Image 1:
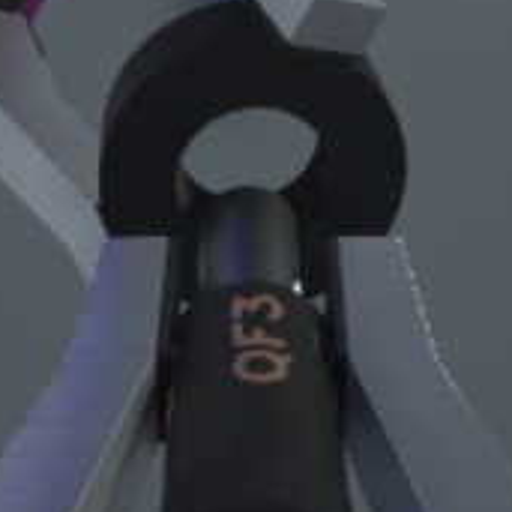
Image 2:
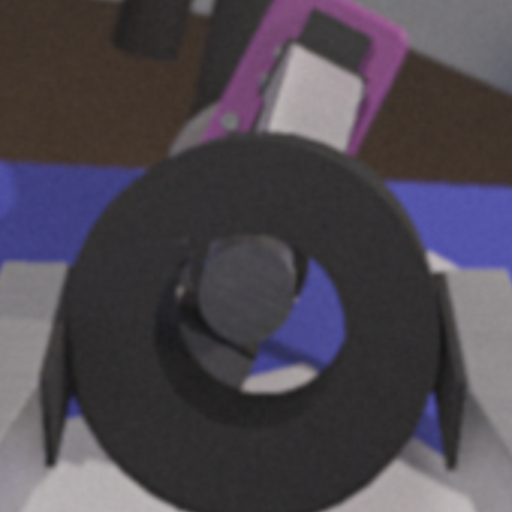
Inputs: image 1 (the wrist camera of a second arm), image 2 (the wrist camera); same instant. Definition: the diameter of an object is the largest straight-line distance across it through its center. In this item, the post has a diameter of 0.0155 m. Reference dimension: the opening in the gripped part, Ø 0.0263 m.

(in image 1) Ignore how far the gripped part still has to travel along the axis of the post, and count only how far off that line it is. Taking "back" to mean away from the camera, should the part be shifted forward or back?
back

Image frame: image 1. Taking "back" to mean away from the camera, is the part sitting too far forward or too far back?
too far forward

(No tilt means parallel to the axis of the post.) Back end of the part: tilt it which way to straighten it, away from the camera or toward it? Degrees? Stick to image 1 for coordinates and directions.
Toward the camera, 6°

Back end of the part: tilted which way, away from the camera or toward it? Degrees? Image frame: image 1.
Away from the camera, 6°

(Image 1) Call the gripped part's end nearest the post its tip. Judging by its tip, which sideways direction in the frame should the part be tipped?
Left

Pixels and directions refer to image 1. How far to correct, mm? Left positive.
1.6 mm

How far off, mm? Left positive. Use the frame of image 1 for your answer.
-1.6 mm

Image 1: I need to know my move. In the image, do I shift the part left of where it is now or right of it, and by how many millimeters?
Left of it, 1.6 mm
